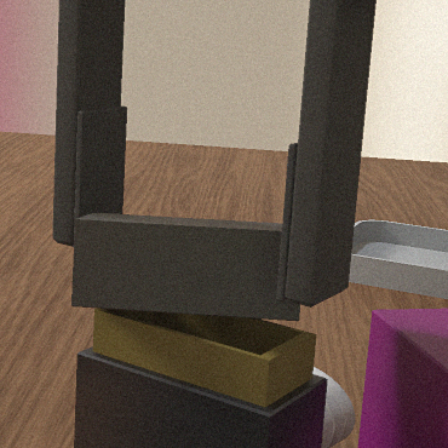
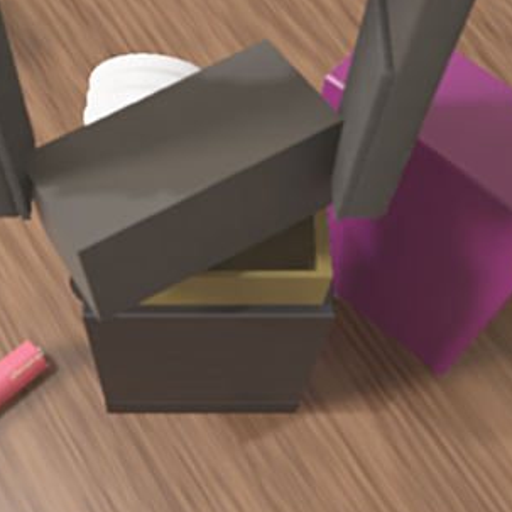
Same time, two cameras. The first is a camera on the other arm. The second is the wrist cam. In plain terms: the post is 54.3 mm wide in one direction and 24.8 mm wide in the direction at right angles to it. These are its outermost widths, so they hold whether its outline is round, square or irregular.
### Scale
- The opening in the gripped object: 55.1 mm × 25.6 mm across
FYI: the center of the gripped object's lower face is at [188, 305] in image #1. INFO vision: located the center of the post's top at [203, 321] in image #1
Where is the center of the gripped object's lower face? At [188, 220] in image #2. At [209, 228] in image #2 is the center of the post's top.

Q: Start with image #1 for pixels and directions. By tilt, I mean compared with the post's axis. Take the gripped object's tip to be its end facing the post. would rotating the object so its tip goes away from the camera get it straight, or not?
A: yes
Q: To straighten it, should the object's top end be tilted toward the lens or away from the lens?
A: Toward the lens, 9.5 degrees.
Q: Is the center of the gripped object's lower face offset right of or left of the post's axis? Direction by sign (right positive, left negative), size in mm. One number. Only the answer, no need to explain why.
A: -4
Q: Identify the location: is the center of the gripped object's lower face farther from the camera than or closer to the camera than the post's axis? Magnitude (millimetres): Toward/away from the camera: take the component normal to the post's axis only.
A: 2 mm farther
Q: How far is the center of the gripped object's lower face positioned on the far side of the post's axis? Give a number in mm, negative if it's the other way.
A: 2
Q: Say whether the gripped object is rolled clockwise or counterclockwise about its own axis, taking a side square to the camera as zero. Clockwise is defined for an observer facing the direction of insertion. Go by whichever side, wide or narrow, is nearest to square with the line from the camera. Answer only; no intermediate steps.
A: clockwise
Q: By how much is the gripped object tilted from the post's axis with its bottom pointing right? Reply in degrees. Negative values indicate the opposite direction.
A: 0.6
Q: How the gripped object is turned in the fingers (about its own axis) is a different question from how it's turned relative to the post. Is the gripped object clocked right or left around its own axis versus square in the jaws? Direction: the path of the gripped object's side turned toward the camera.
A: right
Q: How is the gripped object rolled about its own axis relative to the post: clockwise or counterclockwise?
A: counterclockwise
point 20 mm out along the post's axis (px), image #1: [208, 248]
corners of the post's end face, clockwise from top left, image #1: [94, 309], [149, 289], [316, 334], [269, 360]
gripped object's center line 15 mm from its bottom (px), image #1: [191, 249]
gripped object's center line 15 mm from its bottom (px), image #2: [181, 167]
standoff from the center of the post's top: 3 mm
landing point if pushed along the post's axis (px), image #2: [188, 229]
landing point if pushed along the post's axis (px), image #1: [187, 317]
